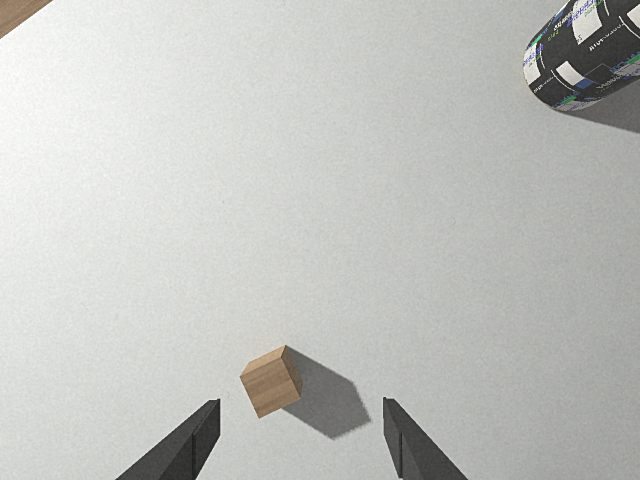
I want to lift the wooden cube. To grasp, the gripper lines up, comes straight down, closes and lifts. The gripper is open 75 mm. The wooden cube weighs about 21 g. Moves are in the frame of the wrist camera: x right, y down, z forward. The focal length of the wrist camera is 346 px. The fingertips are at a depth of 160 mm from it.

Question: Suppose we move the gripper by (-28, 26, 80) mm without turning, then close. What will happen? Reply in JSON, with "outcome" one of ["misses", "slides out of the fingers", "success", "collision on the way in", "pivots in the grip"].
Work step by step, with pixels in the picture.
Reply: Open fingertips: (214, 394) and (322, 394)
Their height above the table: 39 mm
Way in: clear.
Between the pads: nothing. They close 7 mm short of it.
Answer: {"outcome": "misses"}

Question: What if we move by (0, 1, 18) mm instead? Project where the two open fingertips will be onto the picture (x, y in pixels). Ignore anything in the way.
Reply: (230, 400) and (376, 399)

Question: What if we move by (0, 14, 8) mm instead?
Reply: (225, 436) and (380, 434)

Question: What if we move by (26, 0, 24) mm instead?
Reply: (283, 393) and (424, 392)

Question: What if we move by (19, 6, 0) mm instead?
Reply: (261, 428) and (424, 427)

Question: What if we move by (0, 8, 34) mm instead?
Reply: (238, 398) and (371, 397)

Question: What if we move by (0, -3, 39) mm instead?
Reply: (240, 377) and (370, 376)

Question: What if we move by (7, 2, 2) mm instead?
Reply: (236, 419) and (396, 418)

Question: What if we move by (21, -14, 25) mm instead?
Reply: (273, 366) and (414, 365)
